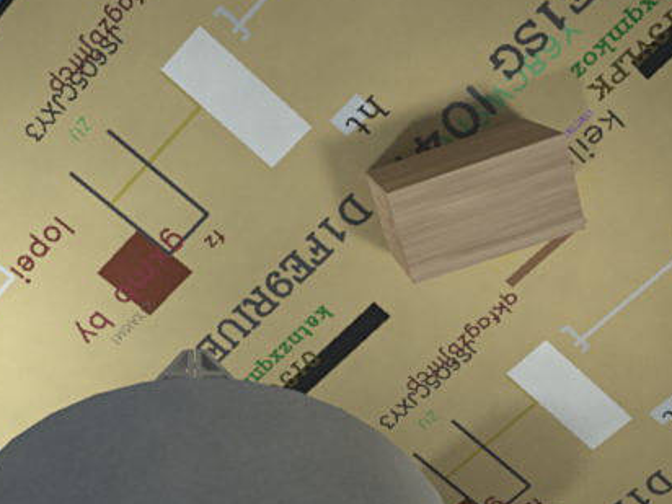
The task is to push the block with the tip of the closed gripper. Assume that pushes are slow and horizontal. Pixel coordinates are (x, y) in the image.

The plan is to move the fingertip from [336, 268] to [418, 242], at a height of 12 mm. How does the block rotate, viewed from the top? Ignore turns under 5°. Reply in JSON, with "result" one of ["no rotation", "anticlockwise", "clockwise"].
{"result": "anticlockwise"}
